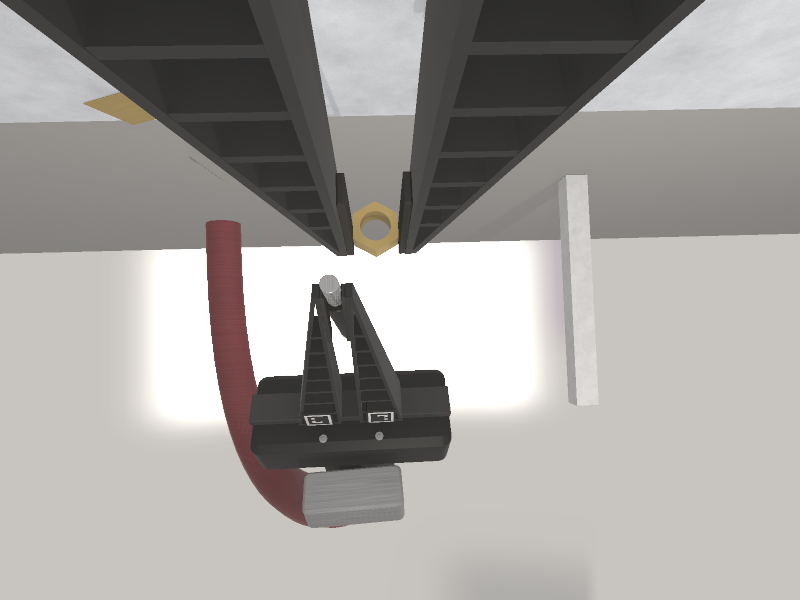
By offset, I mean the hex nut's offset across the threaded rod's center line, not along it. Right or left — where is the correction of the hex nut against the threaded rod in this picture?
Left
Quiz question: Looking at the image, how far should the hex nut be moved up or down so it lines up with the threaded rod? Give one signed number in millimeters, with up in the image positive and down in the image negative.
-3.2 mm
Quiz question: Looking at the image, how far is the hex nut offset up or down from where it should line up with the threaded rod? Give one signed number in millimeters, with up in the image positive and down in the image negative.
+3.2 mm
